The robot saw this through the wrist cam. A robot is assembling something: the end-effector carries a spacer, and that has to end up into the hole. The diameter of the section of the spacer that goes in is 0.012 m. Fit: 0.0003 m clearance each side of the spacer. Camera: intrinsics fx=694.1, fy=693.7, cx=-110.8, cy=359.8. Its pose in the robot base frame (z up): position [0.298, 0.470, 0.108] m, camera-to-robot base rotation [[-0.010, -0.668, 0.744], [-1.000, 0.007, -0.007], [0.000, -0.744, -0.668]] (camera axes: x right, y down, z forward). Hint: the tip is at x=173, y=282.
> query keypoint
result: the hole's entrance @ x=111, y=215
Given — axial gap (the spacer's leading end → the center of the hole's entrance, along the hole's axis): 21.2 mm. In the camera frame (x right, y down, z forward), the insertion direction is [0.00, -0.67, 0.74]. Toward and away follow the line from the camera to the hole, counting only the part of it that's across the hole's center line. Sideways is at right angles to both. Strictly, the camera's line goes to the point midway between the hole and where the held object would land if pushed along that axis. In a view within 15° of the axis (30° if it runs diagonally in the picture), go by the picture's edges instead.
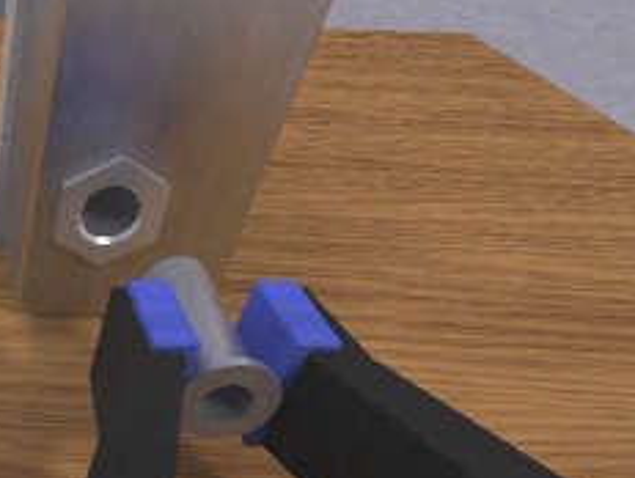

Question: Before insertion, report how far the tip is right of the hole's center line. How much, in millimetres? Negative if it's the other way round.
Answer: 4.9

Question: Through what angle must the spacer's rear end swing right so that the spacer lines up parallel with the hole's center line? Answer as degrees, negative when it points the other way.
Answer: 2

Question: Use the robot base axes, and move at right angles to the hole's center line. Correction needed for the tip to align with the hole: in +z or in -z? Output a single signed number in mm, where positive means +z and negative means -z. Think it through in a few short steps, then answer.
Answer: Move right ≈ -4.9 mm, along [-0.01, -0.83, 0.55]
Move away from the camera ≈ -6.4 mm, along [-0.01, -0.55, -0.83]
z: -4.9 × 0.55 + -6.4 × -0.83 = 2.6 mm
So: 2.6

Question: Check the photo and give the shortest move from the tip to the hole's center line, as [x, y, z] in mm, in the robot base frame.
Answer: [0.1, 7.6, 2.6]

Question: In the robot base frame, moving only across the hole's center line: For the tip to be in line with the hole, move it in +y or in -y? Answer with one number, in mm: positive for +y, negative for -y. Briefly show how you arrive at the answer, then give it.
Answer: Move right ≈ -4.9 mm, along [-0.01, -0.83, 0.55]
Move away from the camera ≈ -6.4 mm, along [-0.01, -0.55, -0.83]
y: -4.9 × -0.83 + -6.4 × -0.55 = 7.6 mm
So: 7.6

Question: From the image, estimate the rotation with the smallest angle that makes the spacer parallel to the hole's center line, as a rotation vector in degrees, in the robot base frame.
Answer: [0, -1, 3]

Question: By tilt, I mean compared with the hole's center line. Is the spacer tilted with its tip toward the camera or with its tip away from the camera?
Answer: It's tilted 3° with its tip away from the camera.

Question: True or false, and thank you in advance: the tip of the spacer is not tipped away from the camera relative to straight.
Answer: False

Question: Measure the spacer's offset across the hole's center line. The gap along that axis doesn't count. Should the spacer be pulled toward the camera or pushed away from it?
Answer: pulled

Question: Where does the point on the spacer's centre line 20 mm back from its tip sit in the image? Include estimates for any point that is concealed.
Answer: x=202, y=348

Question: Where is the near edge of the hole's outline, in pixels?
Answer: x=100, y=193

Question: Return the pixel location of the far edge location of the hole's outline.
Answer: x=121, y=236

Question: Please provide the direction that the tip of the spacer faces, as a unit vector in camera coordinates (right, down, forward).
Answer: [0.06, -0.65, 0.76]

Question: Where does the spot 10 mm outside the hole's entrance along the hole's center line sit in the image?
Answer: x=122, y=240

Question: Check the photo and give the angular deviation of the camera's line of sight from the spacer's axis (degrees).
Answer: 38

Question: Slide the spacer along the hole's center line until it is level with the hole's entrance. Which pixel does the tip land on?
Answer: x=143, y=225

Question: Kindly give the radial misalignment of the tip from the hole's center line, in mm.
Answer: 8.1
